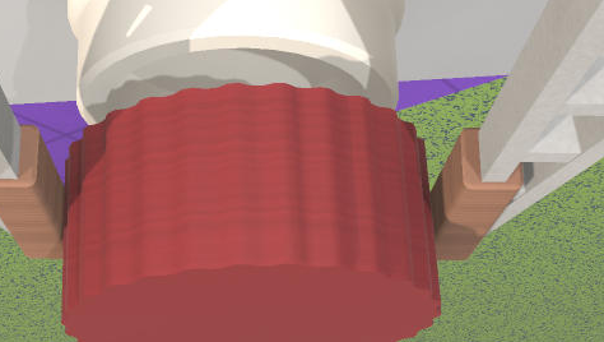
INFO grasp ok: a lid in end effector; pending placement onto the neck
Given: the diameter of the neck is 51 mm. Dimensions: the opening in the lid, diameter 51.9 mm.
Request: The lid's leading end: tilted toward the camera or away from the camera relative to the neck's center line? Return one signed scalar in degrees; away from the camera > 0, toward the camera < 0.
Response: 2
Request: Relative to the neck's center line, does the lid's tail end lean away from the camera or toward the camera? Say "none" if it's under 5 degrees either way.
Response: none
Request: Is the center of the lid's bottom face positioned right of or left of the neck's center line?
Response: Right
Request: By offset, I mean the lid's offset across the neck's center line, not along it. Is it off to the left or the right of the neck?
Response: right
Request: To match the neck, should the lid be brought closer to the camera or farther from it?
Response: Closer
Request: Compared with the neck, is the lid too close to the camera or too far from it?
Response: Too far
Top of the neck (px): (238, 112)
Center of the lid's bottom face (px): (246, 168)
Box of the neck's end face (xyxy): [83, 35, 391, 170]
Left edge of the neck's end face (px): (84, 114)
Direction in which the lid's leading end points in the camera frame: [-0.04, -0.94, 0.34]
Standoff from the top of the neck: 8.6 mm
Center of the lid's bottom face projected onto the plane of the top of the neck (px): (245, 119)
